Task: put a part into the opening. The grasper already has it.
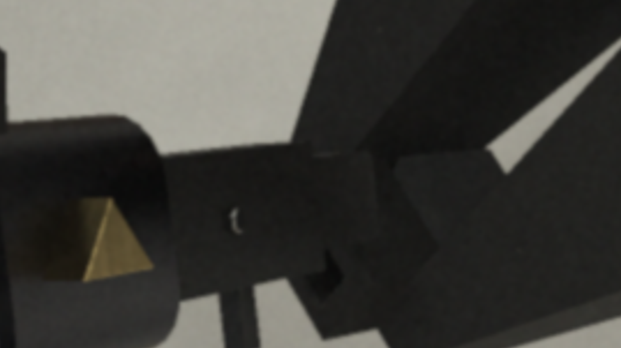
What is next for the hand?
Tilt the part's back end 8 degrees to the far side, pivoting on its tip. Twist it 36 degrees counterclockwise, as seen from its back end. Move the part 4.2 mm toward the bottom of the picture and 7.6 mm to the far side. Then push it straight in.
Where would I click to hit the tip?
(360, 194)
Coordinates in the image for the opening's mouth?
(309, 255)
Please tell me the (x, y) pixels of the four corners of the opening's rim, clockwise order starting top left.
(299, 205), (342, 278), (319, 305), (276, 232)
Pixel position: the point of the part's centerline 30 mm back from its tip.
(40, 247)
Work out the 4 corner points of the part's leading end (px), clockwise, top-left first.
(341, 156), (371, 155), (379, 232), (350, 232)
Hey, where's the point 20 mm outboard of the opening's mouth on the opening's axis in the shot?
(87, 290)
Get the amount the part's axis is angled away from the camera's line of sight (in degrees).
40 degrees
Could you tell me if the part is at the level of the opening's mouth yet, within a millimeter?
Yes
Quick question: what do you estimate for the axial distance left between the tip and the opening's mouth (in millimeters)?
0.4 mm
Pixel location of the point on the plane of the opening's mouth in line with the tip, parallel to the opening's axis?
(365, 193)
